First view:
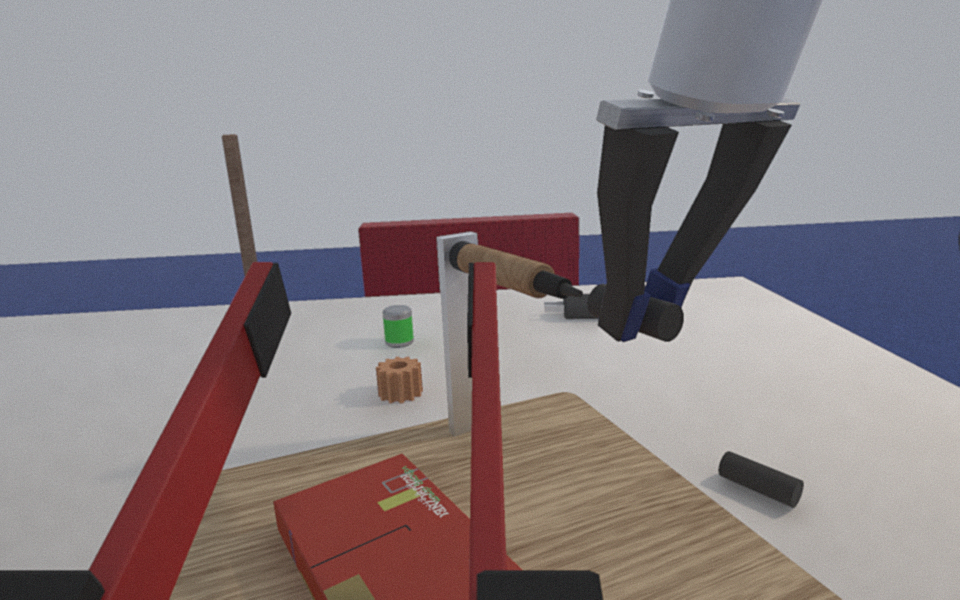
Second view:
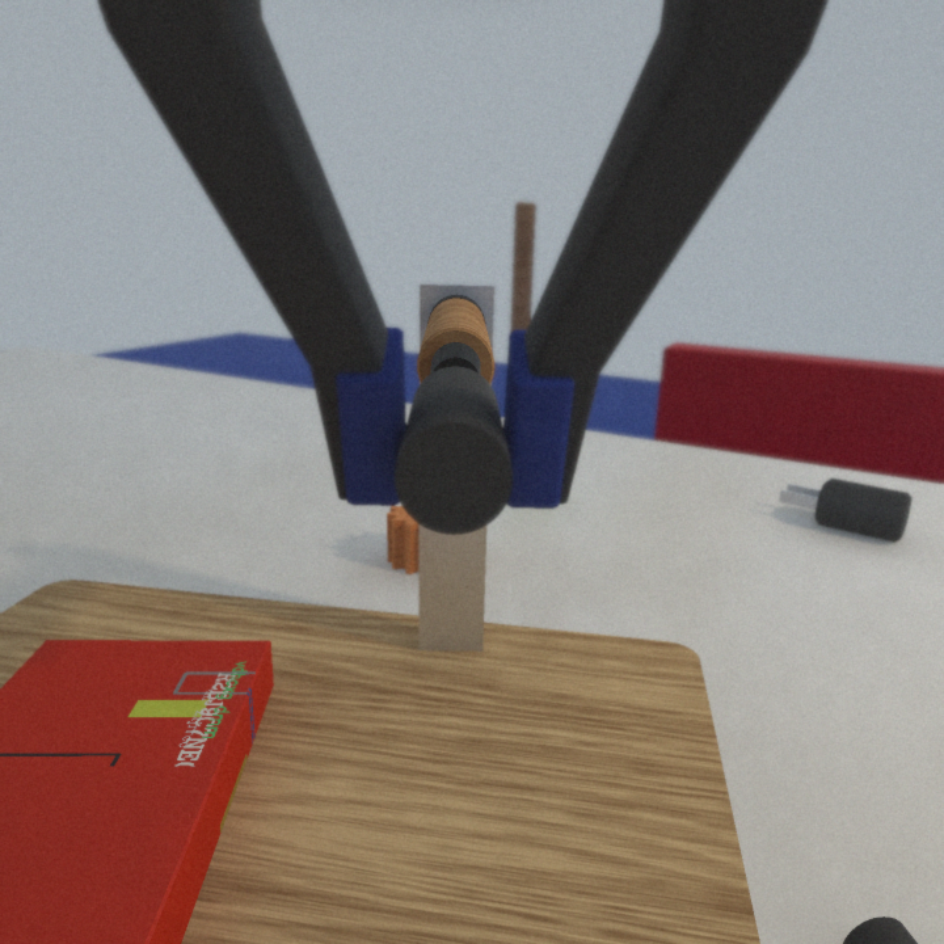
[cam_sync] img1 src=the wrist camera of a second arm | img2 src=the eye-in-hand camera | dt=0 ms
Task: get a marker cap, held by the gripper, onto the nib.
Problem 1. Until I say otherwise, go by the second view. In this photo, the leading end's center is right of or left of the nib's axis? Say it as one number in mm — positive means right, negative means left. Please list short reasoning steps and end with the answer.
Leading end at x=455, y=408, nib at x=455, y=393
Gap along the axis ≈ 11.6 mm
Pushed straight on, it lands at x=455, y=393
Its miss has a component of 0.0 px right
Scale that way ≈ 5.58 px/mm
Offset = 0.0 / 5.58 = 0.0 mm
=> 0.0
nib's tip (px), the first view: x=580, y=294
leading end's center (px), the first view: x=599, y=300
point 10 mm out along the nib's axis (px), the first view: x=596, y=299
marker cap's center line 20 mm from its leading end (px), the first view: x=636, y=312
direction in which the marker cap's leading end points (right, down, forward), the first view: [-0.54, -0.23, 0.81]
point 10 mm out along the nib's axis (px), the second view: x=455, y=406
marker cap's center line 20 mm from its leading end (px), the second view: x=454, y=442
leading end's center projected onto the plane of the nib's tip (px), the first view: x=580, y=294
